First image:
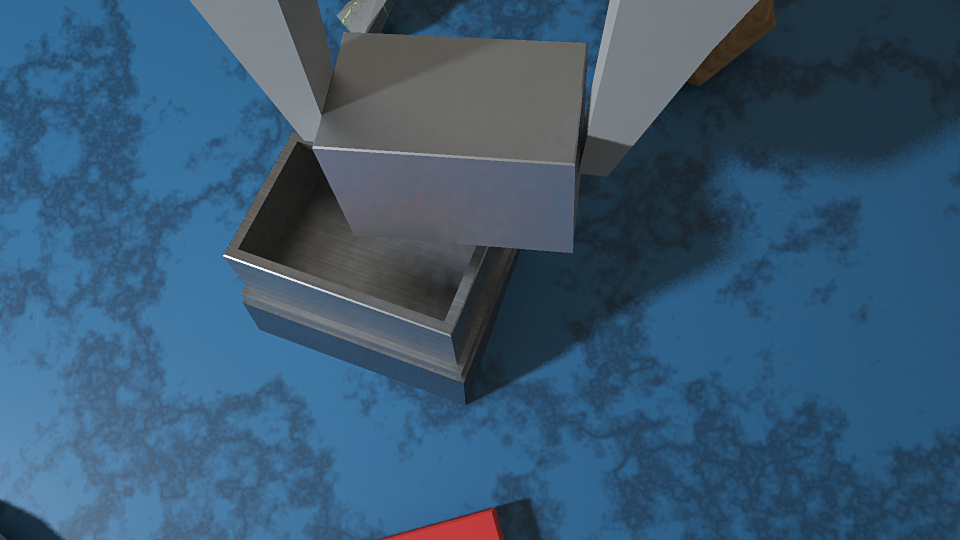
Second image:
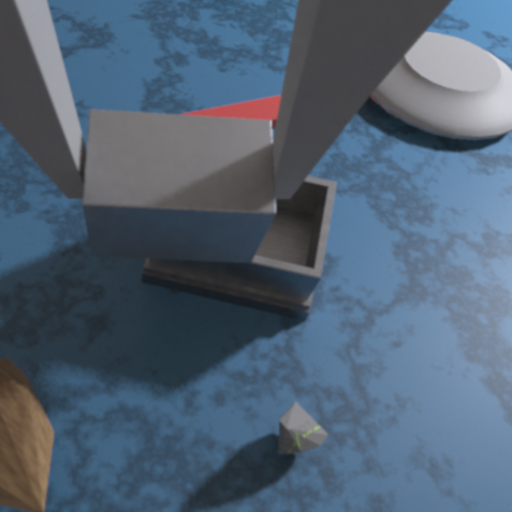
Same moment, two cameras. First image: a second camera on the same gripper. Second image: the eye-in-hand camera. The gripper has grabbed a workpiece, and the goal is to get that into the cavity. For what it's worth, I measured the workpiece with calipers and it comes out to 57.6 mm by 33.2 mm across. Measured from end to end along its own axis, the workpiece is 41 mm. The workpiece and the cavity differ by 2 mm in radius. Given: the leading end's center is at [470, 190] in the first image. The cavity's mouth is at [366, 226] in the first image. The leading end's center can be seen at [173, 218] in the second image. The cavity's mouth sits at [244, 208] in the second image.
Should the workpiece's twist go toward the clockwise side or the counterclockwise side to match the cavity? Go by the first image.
clockwise
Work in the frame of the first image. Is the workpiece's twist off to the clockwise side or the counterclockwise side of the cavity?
counterclockwise
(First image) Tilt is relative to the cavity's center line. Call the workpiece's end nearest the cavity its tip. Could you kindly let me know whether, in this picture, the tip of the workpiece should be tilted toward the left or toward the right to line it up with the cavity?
The tip should be tilted toward the left.
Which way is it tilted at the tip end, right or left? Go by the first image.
right
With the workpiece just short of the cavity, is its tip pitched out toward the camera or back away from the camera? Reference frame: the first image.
Out toward the camera
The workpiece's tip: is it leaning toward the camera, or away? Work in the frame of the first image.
toward
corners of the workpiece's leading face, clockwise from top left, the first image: [378, 132], [583, 145], [572, 253], [354, 235]
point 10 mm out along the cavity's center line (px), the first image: [360, 209]
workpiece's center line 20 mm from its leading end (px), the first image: [462, 147]
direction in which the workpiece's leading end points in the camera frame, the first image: [0.09, 0.44, 0.89]
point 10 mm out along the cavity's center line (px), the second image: [248, 196]
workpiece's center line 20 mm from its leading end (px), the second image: [176, 192]
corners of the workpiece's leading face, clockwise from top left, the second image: [97, 175], [248, 182], [250, 263], [91, 257]
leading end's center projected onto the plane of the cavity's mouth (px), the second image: [172, 229]
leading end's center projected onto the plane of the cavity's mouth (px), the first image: [472, 206]
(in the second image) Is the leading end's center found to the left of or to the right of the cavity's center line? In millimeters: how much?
27 mm left
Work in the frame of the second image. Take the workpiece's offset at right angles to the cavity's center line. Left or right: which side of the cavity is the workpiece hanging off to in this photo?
left
